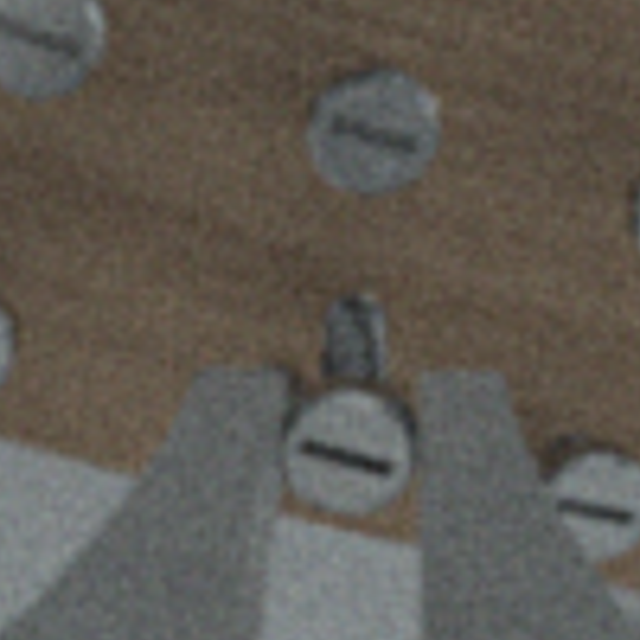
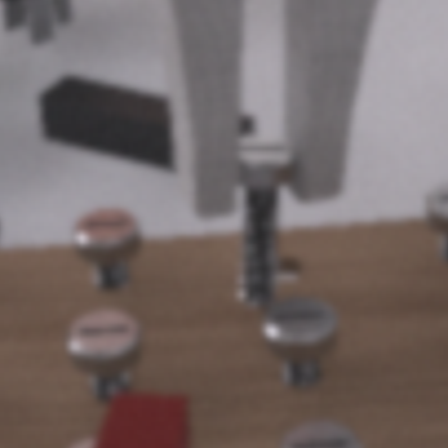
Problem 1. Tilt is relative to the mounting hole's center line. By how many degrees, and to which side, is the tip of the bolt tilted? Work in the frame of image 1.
6° to the right
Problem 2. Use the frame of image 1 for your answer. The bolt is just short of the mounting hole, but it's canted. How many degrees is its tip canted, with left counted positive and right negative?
-6°
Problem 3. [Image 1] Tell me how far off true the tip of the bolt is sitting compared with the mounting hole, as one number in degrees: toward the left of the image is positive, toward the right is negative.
-6°
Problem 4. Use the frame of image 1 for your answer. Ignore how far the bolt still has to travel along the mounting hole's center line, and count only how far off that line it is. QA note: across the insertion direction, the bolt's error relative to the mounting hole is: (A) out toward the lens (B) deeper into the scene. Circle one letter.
A
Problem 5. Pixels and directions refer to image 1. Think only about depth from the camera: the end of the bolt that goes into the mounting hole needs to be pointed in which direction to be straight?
Away from the camera
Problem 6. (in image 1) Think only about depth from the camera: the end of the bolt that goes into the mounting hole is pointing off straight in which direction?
Toward the camera
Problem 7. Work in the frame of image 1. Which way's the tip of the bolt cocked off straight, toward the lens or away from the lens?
Toward
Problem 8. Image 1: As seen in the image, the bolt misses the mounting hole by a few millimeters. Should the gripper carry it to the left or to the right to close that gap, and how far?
To the left, 8.5 mm
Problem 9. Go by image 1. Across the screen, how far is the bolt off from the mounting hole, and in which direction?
8.5 mm to the right
